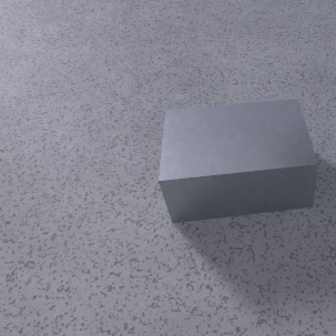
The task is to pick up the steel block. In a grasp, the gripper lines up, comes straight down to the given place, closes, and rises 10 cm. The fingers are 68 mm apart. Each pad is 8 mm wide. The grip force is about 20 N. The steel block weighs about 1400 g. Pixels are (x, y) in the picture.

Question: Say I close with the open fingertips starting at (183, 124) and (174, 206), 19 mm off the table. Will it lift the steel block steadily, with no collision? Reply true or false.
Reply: false
